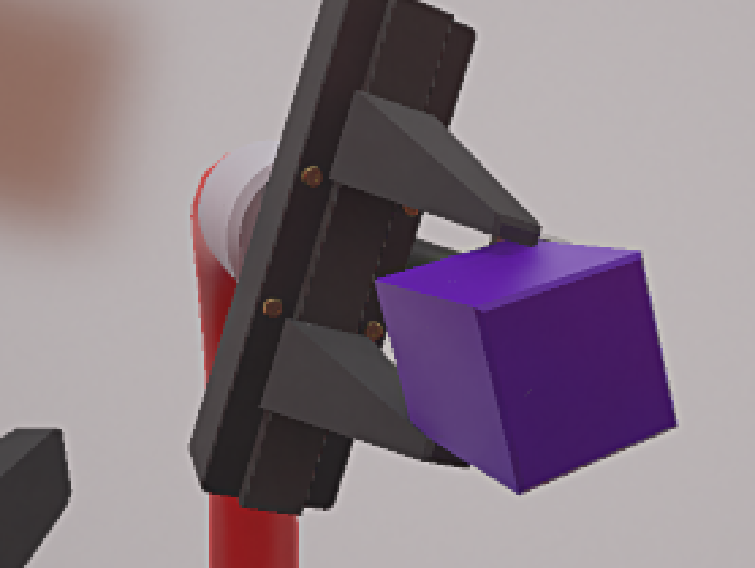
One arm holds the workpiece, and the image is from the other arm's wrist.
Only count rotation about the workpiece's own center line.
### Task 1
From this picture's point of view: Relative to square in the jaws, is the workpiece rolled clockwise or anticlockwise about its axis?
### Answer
Anticlockwise

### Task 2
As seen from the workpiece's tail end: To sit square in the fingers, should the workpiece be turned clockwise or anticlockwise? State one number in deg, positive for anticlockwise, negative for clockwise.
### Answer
30
